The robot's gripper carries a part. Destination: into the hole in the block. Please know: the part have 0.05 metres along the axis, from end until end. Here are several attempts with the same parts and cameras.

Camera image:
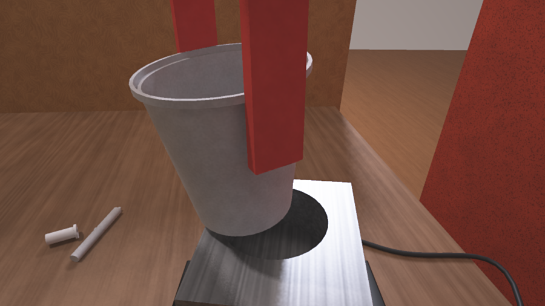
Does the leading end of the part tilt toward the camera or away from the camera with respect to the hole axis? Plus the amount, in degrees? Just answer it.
Away, 2.1°
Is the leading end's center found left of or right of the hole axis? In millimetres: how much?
Left, 10.4 mm
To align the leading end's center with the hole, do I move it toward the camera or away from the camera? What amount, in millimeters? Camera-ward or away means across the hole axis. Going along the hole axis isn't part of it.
Toward, 3.5 mm
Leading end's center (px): (244, 200)
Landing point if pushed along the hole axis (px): (245, 212)

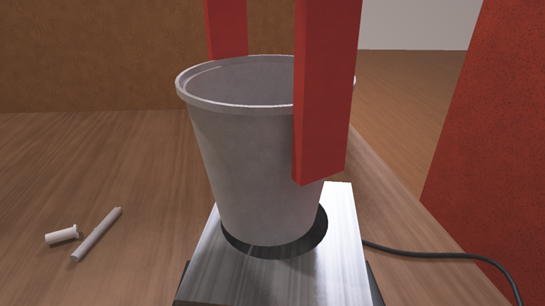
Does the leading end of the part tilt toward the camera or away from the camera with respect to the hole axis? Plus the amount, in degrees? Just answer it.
0.0°
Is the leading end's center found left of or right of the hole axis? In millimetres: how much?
Left, 2.3 mm
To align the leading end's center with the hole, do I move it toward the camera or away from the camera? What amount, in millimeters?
Toward, 1.1 mm
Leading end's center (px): (267, 210)
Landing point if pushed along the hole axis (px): (268, 215)
